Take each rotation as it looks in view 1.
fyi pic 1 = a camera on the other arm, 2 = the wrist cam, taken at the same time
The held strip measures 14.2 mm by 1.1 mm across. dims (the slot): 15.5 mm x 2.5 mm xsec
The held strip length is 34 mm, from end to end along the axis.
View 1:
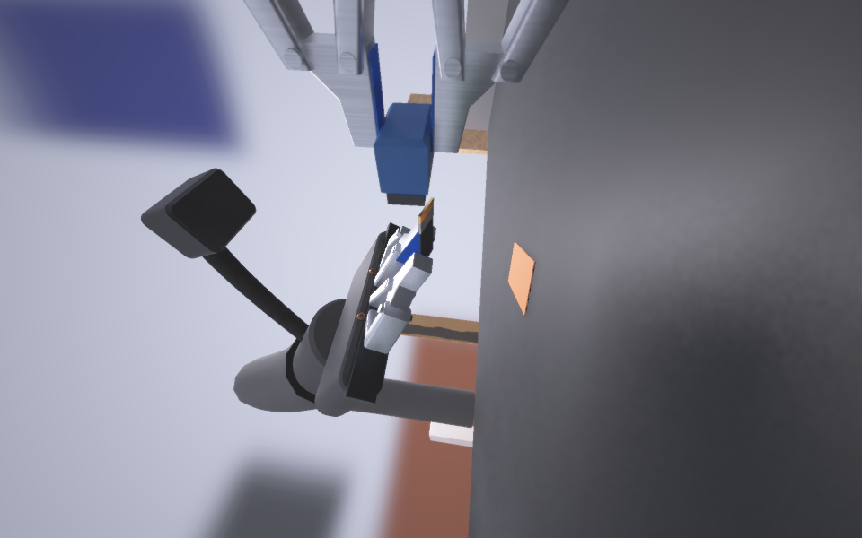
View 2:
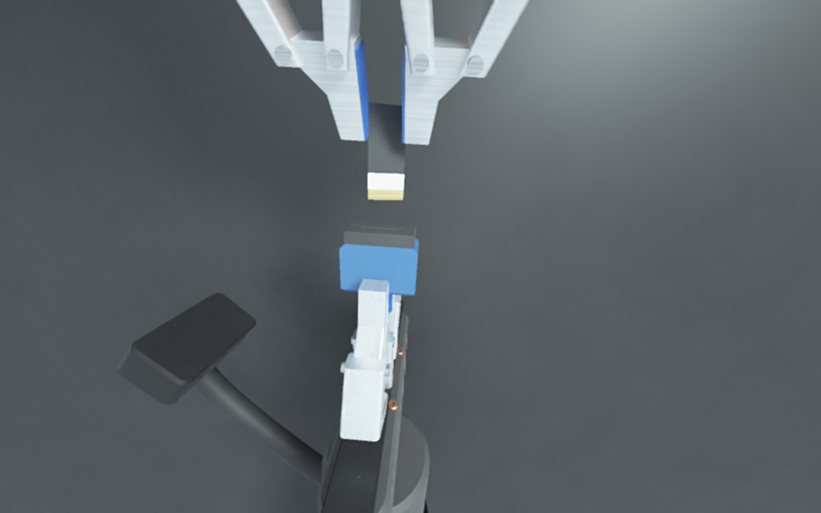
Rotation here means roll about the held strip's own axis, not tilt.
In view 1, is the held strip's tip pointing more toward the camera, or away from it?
Toward
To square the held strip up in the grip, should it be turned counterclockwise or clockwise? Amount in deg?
19° counterclockwise
